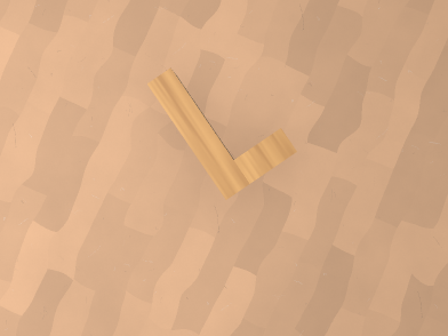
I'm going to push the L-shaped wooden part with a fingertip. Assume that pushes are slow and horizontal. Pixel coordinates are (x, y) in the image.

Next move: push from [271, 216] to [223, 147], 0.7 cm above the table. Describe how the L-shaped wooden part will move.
It slides along with almost no turn.

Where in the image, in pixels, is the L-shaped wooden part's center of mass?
[219, 141]

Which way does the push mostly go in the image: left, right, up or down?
up
